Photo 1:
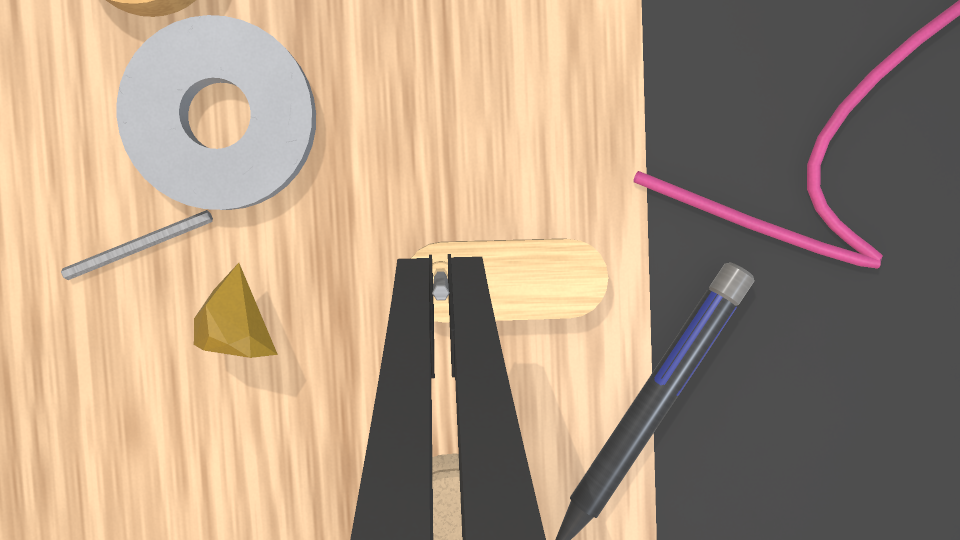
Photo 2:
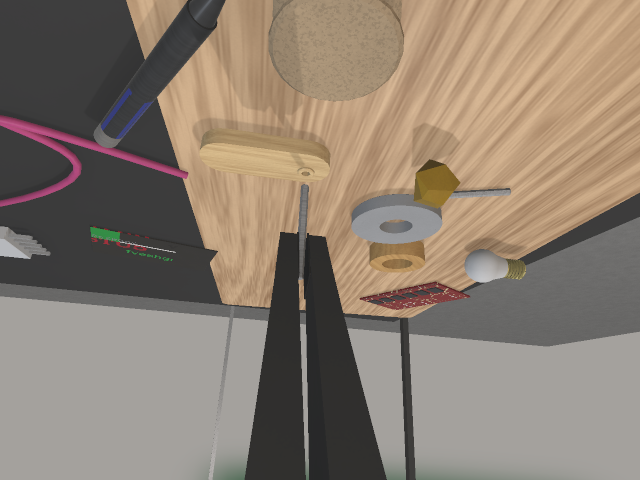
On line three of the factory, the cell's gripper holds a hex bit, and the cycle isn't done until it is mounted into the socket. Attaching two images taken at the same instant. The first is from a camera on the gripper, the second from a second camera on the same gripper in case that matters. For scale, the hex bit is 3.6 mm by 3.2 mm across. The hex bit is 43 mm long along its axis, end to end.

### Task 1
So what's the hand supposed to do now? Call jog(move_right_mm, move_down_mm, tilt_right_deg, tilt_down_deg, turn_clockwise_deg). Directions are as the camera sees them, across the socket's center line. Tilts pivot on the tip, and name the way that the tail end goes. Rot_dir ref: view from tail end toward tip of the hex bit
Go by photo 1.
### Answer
jog(0.0, 0.0, 0, 0, 0)
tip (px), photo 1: (440,277)
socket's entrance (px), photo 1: (440,275)
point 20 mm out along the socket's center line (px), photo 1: (440,281)
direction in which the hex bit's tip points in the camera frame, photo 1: [-0.05, -0.06, 1.00]
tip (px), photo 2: (305,185)
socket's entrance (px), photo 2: (305,173)
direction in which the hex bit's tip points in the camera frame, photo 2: [0.04, -0.92, 0.39]
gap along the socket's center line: 6 mm
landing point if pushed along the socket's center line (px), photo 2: (305,173)
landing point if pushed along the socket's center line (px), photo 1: (440,275)
